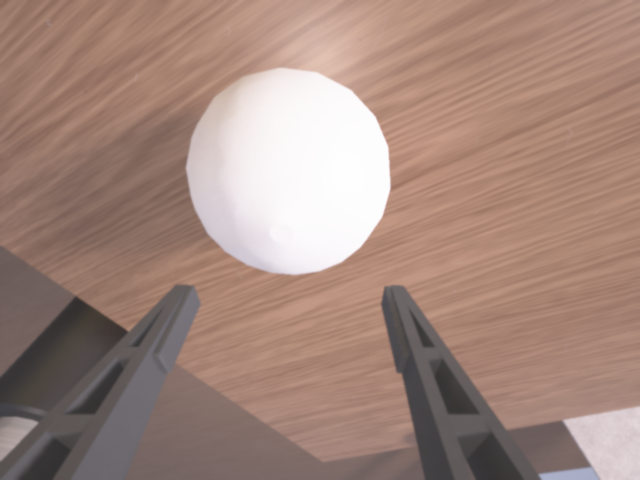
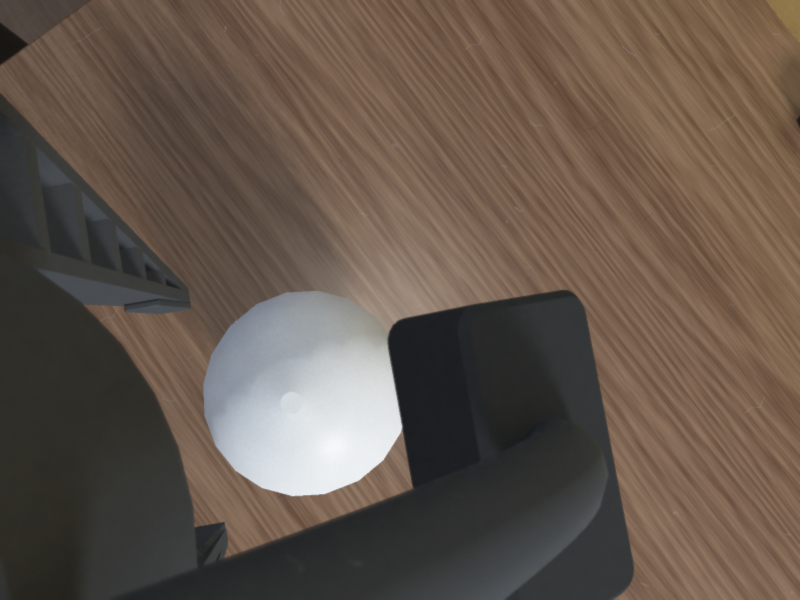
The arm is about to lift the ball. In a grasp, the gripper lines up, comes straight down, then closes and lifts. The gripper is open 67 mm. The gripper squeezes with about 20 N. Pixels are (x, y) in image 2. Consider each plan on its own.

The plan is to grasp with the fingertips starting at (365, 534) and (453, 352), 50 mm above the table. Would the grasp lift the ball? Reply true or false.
false

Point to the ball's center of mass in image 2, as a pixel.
(307, 391)

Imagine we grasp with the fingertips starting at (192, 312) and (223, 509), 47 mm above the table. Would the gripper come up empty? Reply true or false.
true
